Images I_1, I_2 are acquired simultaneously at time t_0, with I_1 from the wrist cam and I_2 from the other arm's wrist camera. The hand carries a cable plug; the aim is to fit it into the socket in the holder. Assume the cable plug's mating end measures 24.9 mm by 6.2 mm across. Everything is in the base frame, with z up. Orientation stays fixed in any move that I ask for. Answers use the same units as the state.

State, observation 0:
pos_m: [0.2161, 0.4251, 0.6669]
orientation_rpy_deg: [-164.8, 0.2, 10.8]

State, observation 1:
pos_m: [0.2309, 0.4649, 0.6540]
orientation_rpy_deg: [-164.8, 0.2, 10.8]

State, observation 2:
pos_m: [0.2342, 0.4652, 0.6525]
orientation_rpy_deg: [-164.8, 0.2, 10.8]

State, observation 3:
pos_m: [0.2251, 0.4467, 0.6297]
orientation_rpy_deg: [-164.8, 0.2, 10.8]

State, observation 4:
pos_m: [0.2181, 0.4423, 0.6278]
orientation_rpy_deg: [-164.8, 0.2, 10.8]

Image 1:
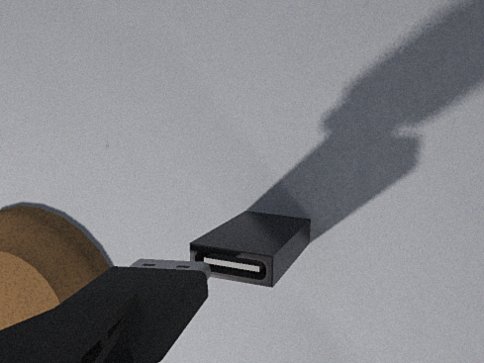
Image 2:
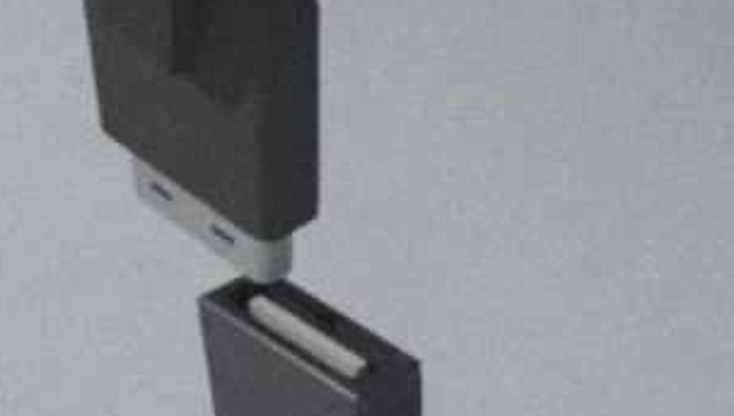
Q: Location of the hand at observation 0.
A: [0.2161, 0.4251, 0.6669]
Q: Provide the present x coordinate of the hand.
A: 0.2181
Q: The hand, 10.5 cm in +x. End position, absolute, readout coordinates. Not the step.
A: [0.3231, 0.4423, 0.6278]
